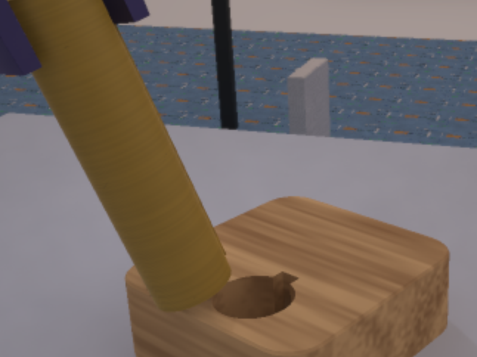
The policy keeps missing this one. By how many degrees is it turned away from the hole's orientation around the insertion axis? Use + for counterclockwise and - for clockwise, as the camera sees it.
19°
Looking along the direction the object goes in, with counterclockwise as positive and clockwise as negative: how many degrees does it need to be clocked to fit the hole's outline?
-19°
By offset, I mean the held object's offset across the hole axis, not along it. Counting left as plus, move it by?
-18.0 mm
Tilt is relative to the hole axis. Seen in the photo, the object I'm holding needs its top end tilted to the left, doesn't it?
No
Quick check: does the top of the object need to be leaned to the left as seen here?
No.
